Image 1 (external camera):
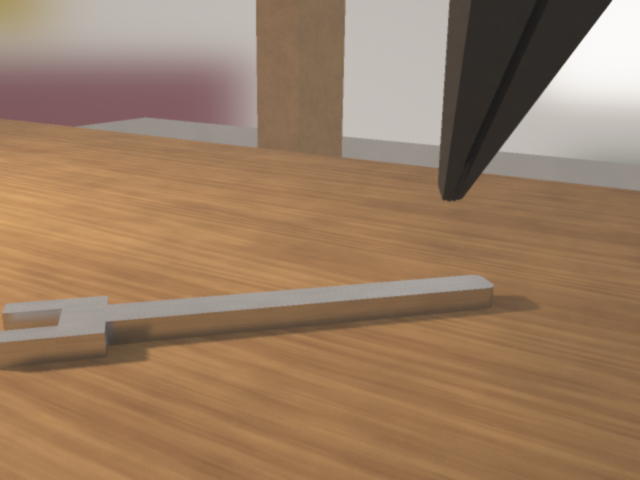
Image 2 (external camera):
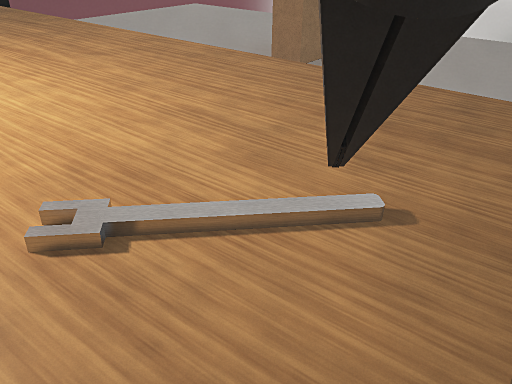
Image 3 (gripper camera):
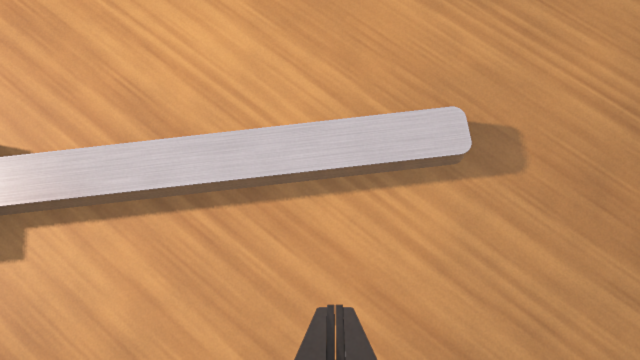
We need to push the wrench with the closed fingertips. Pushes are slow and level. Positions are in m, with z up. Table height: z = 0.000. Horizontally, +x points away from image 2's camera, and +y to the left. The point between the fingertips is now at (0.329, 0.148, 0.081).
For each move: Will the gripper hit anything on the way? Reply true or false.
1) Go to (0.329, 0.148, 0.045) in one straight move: false
